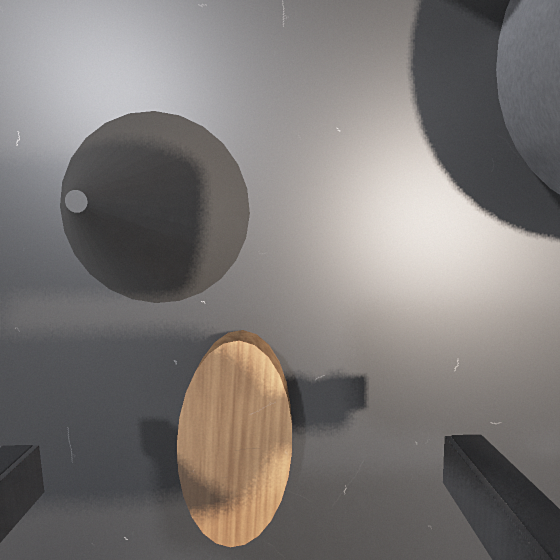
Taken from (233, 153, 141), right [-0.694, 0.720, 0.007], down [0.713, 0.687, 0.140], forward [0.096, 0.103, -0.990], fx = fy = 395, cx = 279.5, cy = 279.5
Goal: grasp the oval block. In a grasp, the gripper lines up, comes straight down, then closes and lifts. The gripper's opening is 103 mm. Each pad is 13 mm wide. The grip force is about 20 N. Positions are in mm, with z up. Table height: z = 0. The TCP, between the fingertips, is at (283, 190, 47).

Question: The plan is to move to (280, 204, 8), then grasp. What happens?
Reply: It's held firmly, and lifts cleanly.

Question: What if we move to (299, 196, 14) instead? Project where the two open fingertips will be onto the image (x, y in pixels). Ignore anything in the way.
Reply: (82, 454) and (382, 447)

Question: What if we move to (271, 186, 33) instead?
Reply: (88, 402) and (444, 394)
